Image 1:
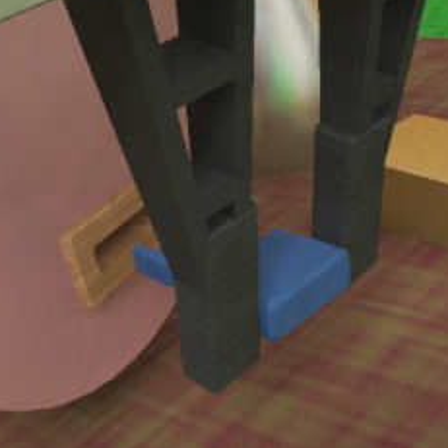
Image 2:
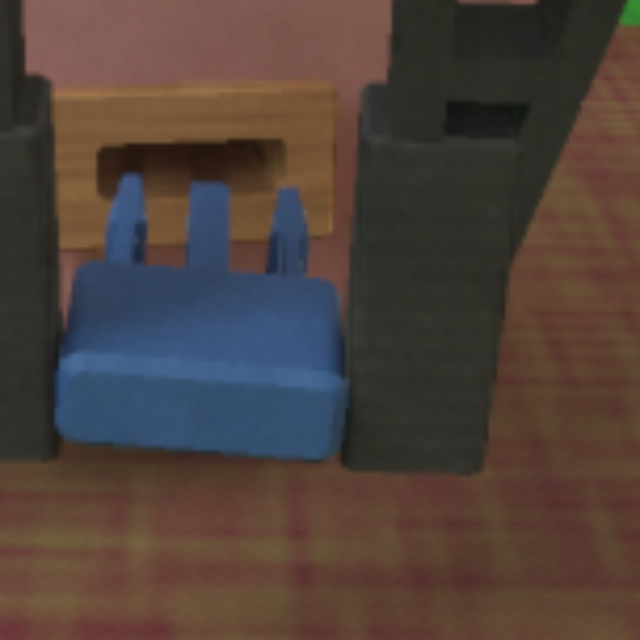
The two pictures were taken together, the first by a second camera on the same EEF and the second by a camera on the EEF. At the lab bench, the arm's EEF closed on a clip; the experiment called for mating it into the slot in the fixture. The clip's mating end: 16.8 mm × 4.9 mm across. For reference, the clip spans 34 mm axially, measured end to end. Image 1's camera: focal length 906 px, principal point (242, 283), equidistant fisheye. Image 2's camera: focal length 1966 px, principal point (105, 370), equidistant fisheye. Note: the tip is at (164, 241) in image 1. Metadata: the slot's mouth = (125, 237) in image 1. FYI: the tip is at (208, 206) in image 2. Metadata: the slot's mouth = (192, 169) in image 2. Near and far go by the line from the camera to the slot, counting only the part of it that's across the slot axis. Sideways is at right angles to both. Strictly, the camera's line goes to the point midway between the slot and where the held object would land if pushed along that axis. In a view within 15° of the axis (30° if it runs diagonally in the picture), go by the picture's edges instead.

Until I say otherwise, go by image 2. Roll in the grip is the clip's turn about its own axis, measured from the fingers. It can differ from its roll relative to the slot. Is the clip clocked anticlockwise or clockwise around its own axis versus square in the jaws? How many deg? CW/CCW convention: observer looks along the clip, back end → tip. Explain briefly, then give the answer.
Across its tip, its midline runs from (121, 199) to (295, 212)
Square in the fingers, that would run from (121, 204) to (296, 207)
So it's rolled about 4° clockwise
So: Clockwise, 4°
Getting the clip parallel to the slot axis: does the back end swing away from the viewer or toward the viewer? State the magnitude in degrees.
0°
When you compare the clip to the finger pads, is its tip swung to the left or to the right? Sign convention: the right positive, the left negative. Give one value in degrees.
-1
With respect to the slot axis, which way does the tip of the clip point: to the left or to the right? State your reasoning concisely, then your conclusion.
Tip at (208, 206)
30 mm back along its center line: (201, 386)
If it were straight, that would be at (280, 351)
The difference has a component of 86.9 px to the left
At about 13.73 px/mm, that's 86.9 / 13.73 = 6.3 mm
Its back end leans asin(6.3 / 30) = 12° that way, so its tip points to the right
So: Right
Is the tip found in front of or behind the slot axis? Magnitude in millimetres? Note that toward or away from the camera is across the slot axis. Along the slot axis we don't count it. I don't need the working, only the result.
In front, 0.1 mm
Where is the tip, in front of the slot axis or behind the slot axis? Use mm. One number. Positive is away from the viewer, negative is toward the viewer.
-0.1
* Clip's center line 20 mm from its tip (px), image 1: (248, 271)
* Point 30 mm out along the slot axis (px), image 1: (262, 250)
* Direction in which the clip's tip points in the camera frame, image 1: [-0.75, -0.28, 0.61]
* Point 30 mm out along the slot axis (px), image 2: (257, 299)
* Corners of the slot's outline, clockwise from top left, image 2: (97, 145), (286, 137), (284, 193), (97, 201)
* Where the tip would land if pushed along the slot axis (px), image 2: (190, 169)
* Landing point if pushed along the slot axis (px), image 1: (124, 238)
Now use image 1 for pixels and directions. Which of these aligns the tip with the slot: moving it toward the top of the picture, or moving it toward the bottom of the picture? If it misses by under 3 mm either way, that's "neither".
neither
